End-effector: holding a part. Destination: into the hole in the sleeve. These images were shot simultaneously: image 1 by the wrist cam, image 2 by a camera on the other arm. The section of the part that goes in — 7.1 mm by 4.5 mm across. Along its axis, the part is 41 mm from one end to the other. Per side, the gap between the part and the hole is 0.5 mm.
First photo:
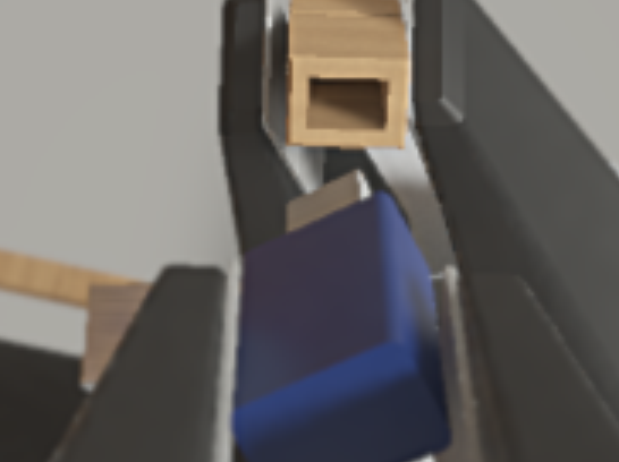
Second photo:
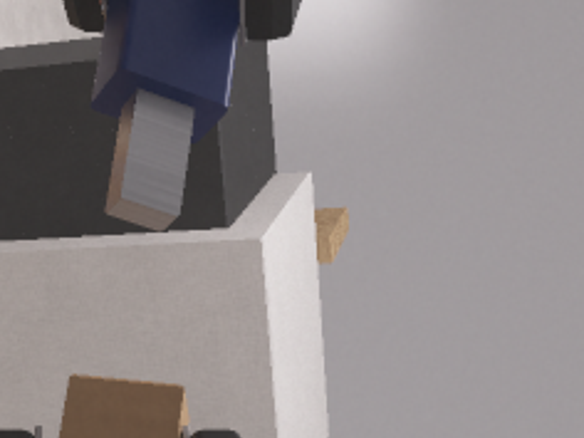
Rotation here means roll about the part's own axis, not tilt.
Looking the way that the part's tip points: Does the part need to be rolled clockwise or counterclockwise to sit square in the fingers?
Clockwise

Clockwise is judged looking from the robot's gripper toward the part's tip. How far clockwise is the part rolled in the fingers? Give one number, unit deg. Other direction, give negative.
-28.8

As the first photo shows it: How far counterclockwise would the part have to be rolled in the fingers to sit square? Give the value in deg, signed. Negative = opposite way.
-28.8

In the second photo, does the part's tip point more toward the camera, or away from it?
Toward

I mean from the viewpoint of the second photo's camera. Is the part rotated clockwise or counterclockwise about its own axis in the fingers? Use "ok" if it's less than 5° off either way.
Clockwise
